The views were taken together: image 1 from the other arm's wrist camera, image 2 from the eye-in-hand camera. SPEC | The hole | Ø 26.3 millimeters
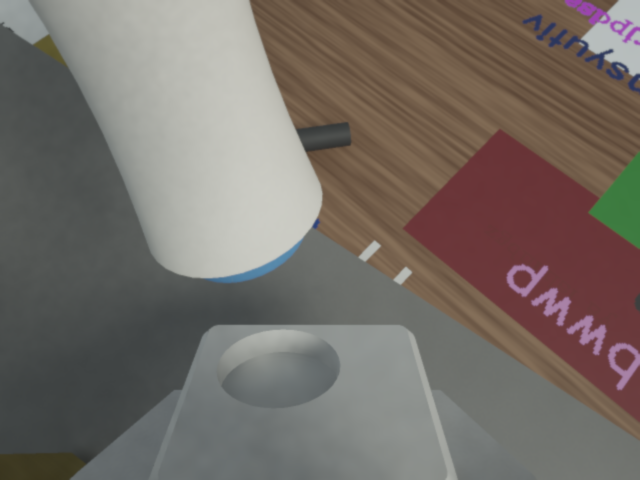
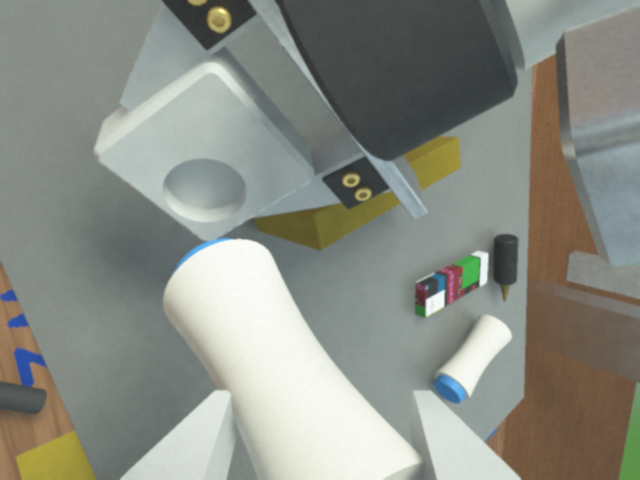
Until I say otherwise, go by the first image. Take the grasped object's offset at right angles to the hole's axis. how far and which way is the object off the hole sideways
5.5 mm left

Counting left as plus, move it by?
-5.5 mm

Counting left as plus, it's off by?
5.5 mm

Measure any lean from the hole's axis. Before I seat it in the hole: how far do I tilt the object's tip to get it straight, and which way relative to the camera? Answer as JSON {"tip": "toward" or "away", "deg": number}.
{"tip": "toward", "deg": 19.7}

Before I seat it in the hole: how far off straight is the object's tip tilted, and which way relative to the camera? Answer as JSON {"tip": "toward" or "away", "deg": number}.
{"tip": "away", "deg": 19.7}

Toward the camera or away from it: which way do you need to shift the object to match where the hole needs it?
Toward

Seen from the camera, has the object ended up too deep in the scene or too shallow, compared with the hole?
Too deep

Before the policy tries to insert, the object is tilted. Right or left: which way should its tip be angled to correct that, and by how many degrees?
Left, 13.5 degrees

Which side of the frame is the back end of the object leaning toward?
Left
